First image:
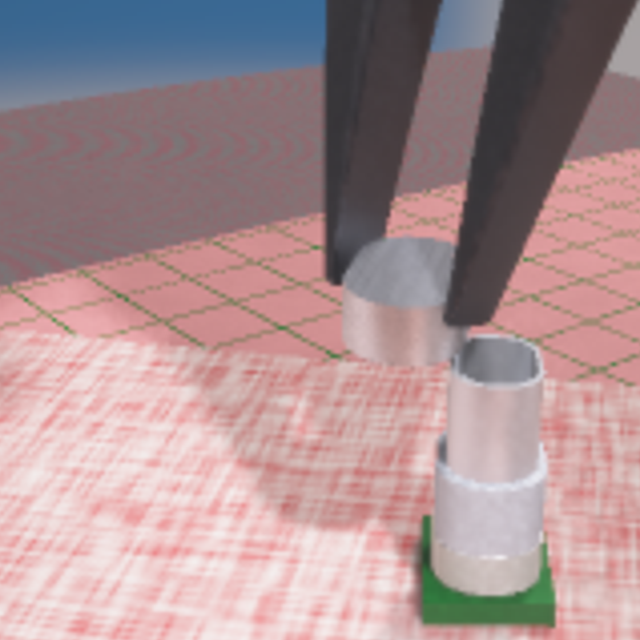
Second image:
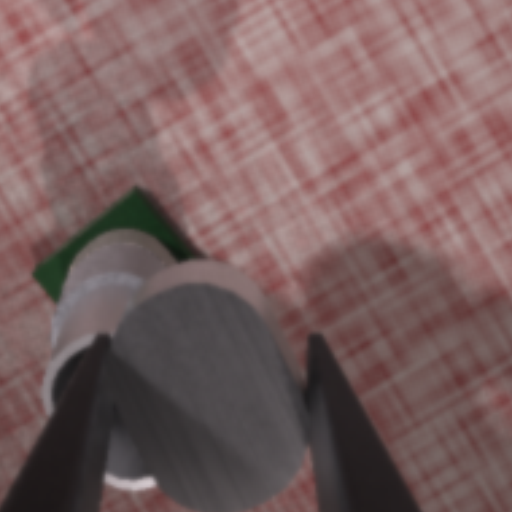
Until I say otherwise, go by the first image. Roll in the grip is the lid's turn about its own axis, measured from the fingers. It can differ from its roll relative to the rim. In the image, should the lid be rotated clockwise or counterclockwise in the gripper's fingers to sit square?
clockwise
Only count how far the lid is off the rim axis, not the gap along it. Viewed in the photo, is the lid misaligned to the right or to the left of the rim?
Left
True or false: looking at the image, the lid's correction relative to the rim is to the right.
True
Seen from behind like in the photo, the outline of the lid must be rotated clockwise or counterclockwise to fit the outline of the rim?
counterclockwise
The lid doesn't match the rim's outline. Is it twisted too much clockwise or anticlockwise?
clockwise
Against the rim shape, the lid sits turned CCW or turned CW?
CW
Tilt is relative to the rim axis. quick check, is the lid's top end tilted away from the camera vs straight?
no
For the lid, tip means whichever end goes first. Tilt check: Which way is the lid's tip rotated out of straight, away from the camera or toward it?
The tip is rotated 6° away from the camera.
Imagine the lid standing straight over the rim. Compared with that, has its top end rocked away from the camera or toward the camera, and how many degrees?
Toward the camera, 6 degrees.
